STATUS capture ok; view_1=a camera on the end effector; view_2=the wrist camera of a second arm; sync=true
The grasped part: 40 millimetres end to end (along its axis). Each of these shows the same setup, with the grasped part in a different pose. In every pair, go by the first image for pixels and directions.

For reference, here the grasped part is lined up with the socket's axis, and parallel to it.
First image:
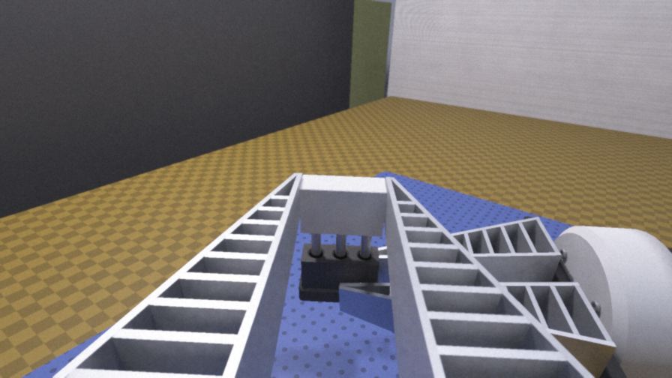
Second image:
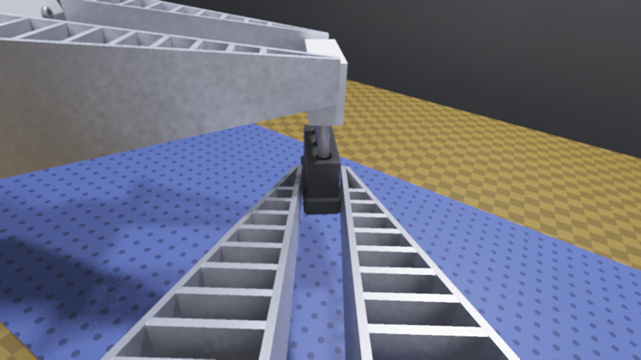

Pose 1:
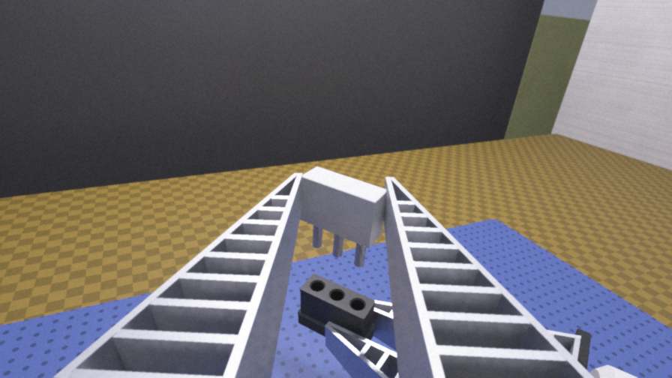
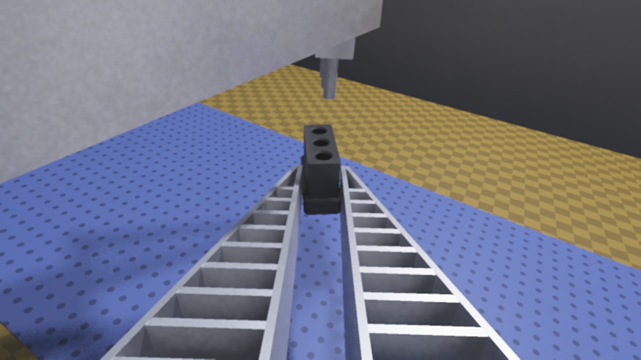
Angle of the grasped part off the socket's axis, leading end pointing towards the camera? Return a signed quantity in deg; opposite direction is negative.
1
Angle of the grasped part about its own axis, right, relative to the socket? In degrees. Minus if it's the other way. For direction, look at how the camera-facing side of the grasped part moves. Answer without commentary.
-1
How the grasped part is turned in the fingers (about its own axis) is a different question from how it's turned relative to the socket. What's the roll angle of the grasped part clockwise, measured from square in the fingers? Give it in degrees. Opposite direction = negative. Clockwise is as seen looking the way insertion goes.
29
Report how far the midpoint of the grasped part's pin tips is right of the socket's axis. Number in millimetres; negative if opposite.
-1
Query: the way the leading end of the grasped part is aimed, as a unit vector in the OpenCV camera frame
[-0.07, 0.87, 0.48]

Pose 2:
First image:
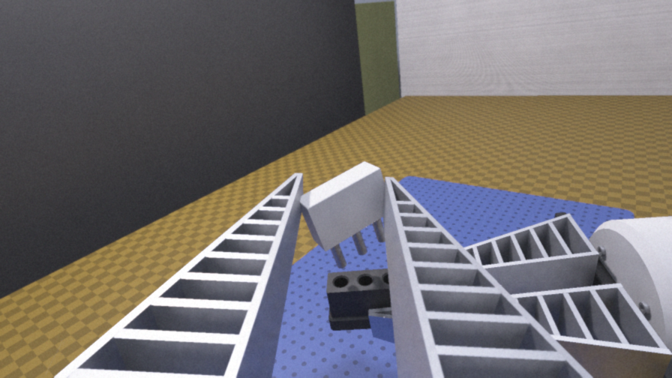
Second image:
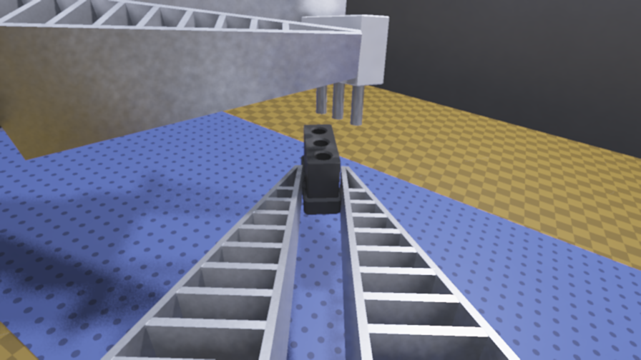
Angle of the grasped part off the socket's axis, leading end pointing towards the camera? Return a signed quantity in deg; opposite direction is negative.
1
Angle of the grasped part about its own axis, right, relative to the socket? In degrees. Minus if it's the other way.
31
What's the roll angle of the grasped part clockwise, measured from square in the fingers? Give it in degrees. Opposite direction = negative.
-31
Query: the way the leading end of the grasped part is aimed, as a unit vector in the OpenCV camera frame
[0.31, 0.84, 0.45]

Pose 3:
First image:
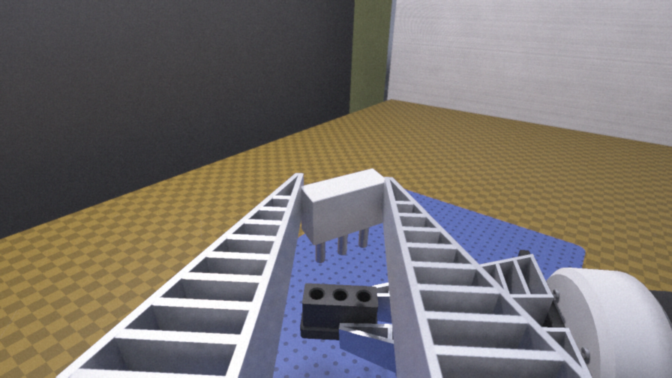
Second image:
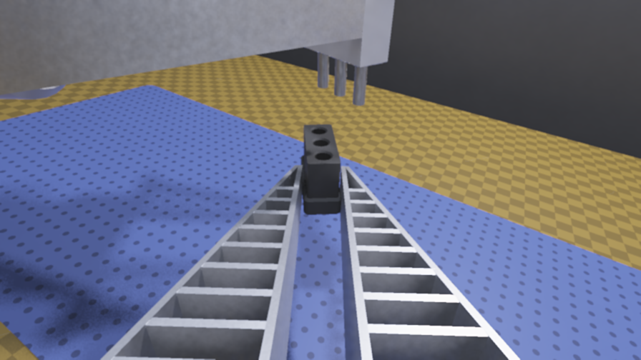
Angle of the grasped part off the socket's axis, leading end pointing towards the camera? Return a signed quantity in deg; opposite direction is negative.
-1
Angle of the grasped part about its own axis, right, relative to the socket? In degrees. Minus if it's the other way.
30
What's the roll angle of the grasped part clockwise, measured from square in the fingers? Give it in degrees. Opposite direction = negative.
-30
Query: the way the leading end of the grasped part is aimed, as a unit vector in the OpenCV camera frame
[-0.02, 0.84, 0.53]
